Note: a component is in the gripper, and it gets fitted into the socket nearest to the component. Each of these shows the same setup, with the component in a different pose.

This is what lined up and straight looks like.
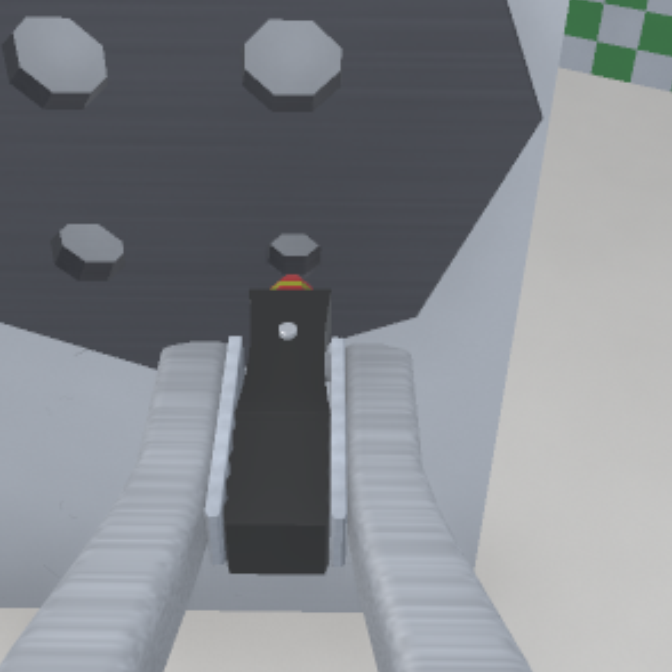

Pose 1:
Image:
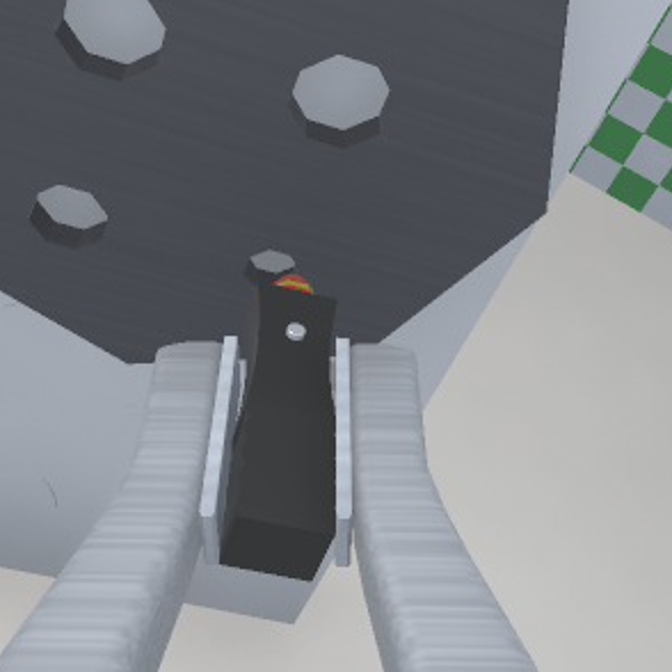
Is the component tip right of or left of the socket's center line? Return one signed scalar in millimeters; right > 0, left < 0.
2.9
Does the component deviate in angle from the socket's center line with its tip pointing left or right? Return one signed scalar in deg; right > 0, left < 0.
0
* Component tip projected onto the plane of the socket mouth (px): (293, 258)

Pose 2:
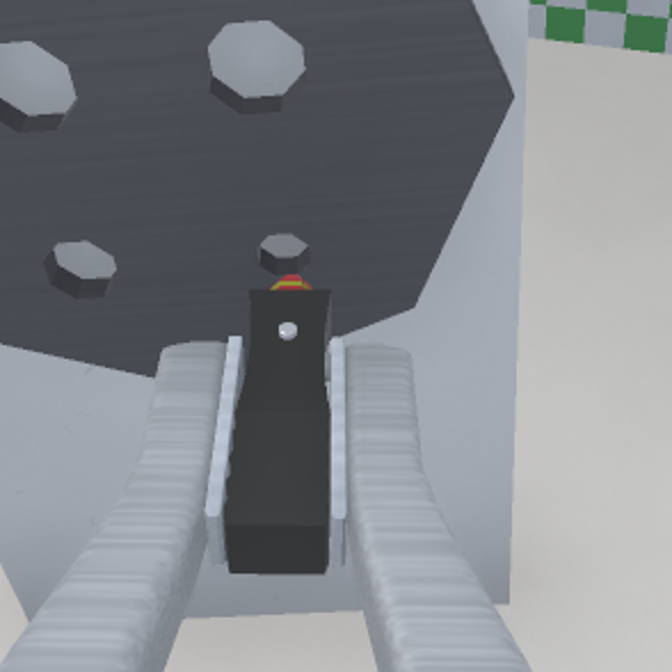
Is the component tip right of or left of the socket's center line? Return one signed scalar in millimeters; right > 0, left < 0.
1.5
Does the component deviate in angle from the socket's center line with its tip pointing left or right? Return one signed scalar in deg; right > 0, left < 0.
0
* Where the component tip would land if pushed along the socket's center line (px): (293, 256)

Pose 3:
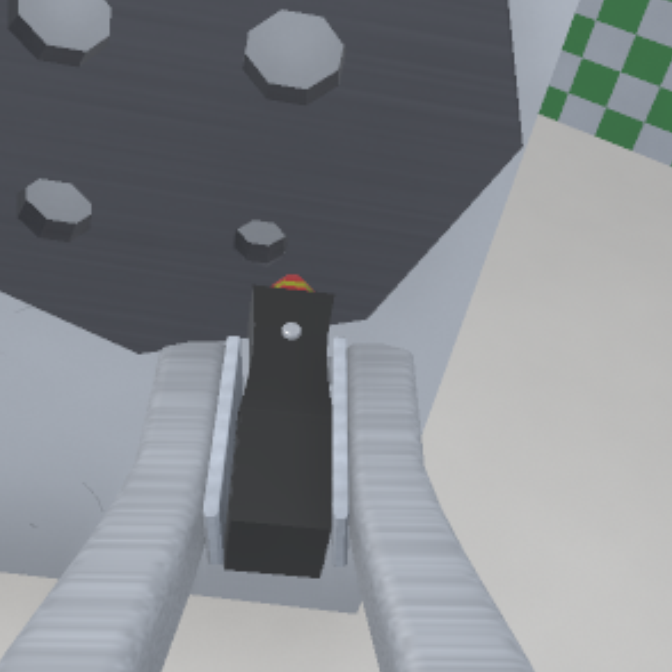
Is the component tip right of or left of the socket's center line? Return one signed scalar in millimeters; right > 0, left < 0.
4.9
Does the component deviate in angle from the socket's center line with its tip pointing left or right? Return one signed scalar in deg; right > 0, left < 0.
0
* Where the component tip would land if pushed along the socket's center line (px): (294, 246)

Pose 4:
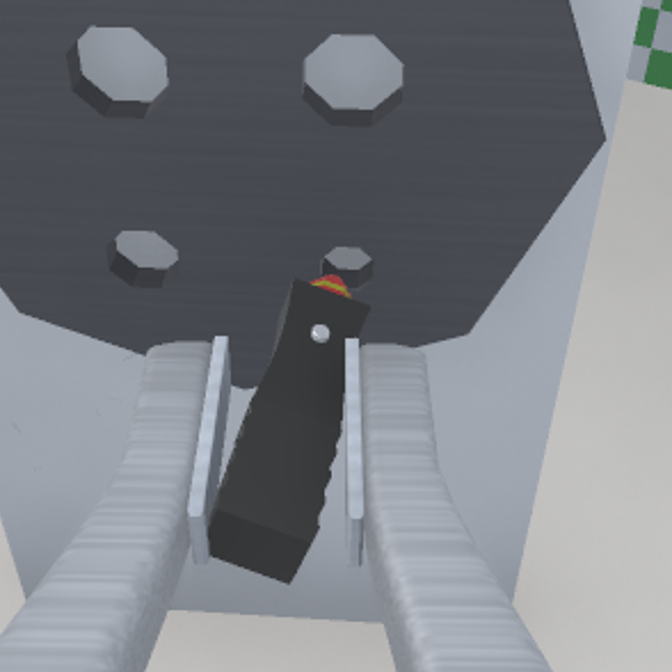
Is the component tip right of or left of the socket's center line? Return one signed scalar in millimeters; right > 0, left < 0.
-1.8
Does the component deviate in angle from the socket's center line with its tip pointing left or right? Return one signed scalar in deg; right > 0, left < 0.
7
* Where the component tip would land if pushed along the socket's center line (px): (334, 260)
